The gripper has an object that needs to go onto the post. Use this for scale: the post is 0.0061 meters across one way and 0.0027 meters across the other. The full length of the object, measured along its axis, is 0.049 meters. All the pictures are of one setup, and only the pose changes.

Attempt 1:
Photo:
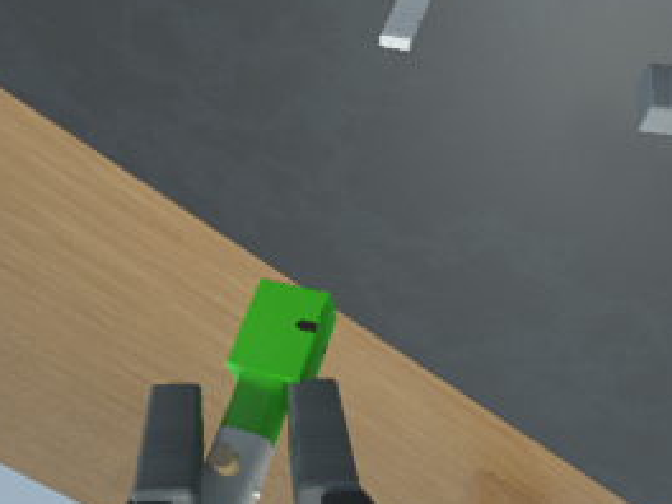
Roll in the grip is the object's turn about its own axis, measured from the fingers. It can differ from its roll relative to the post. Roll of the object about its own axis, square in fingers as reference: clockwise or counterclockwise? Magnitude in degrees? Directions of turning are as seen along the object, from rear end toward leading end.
Counterclockwise, 13 degrees
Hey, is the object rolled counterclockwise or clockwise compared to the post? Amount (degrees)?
Counterclockwise, 3 degrees
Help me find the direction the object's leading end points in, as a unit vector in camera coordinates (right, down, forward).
[0.31, -0.84, 0.44]

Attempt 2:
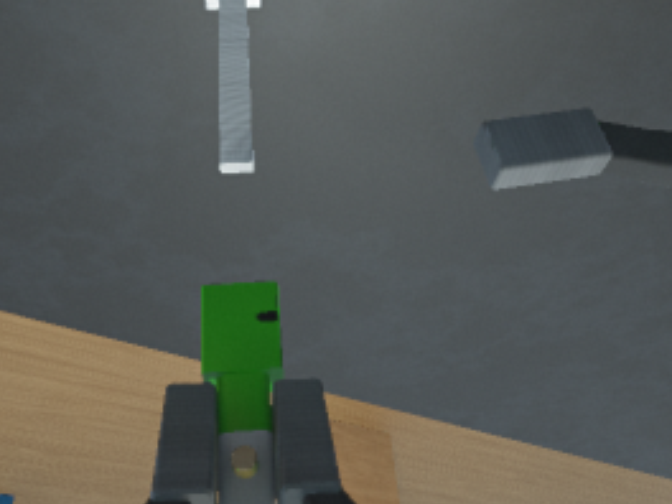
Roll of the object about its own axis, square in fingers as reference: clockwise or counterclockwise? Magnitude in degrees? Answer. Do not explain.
Counterclockwise, 3 degrees
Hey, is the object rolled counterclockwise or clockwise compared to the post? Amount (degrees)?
Clockwise, 1 degree
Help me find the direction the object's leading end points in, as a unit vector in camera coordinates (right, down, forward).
[-0.08, -0.86, 0.50]

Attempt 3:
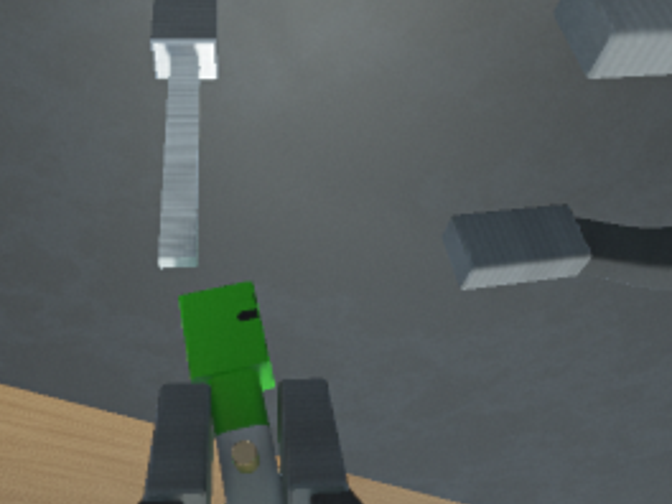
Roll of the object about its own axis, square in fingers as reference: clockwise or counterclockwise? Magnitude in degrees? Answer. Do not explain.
Counterclockwise, 6 degrees
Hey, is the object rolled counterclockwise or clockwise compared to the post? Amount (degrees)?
Counterclockwise, 6 degrees
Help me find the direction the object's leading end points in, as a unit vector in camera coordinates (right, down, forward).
[-0.22, -0.81, 0.54]

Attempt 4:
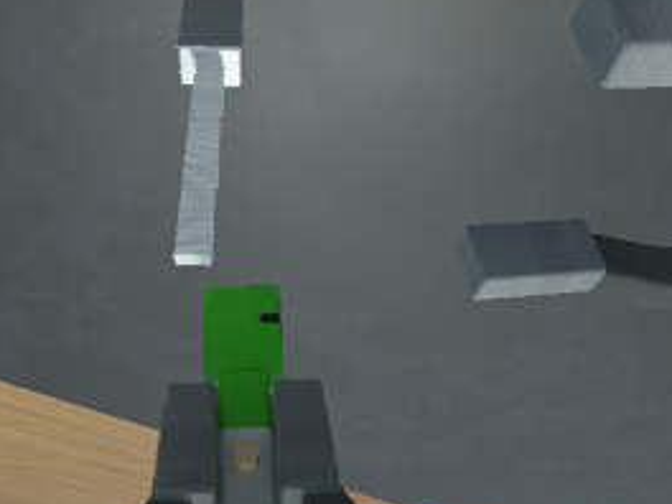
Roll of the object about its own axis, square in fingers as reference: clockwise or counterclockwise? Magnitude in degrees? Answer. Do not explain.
0 degrees
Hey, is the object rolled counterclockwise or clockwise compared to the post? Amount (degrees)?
0 degrees
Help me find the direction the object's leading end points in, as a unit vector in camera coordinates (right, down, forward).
[-0.08, -0.82, 0.56]

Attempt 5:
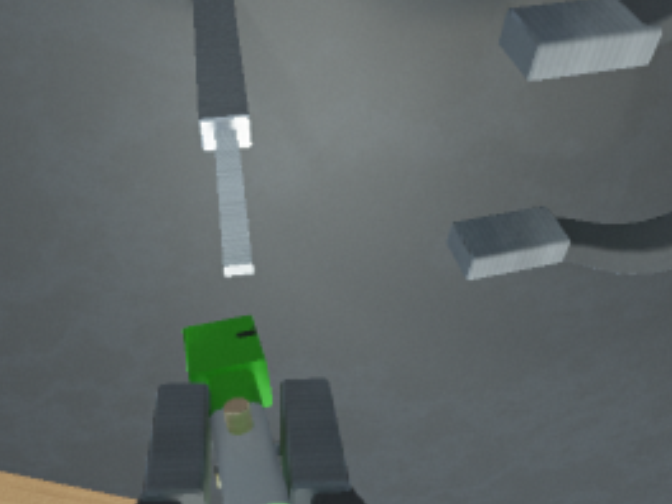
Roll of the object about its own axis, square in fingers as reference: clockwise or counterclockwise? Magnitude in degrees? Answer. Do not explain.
Counterclockwise, 7 degrees
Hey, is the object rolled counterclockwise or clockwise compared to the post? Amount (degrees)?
Counterclockwise, 1 degree
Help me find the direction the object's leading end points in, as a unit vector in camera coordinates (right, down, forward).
[-0.22, -0.44, 0.87]

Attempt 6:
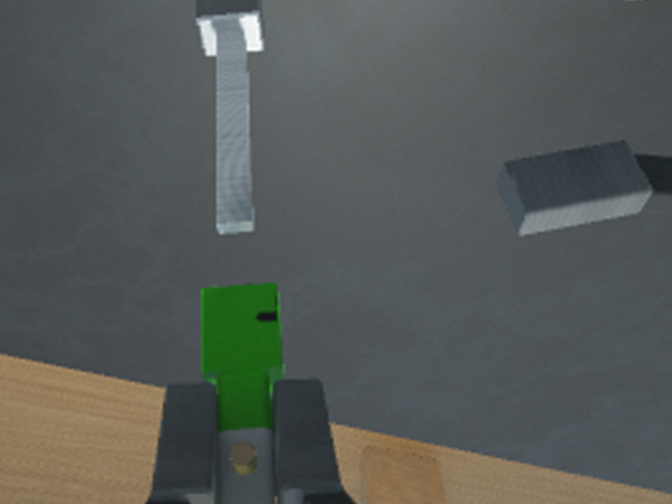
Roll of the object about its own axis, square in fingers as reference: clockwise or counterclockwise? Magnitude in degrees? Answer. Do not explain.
Counterclockwise, 5 degrees
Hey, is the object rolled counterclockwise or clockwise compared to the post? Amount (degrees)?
Clockwise, 3 degrees
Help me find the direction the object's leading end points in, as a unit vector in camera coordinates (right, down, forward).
[-0.08, -0.84, 0.54]

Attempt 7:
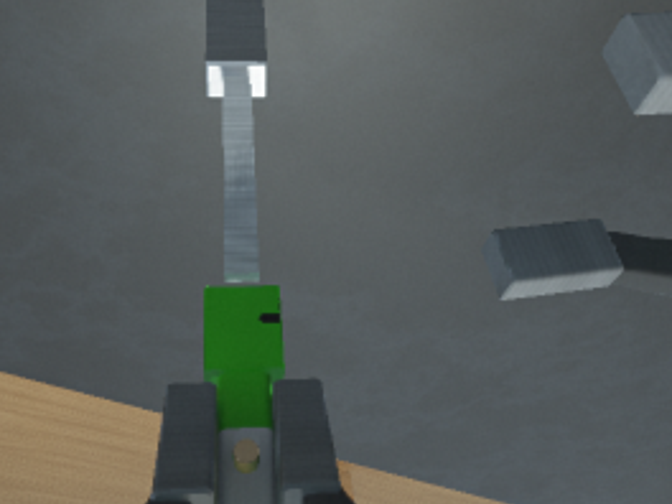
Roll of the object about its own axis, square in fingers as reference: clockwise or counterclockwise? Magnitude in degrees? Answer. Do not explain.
0 degrees
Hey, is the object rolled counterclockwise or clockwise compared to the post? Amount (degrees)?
0 degrees
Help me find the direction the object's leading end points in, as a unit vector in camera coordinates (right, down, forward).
[-0.08, -0.82, 0.56]
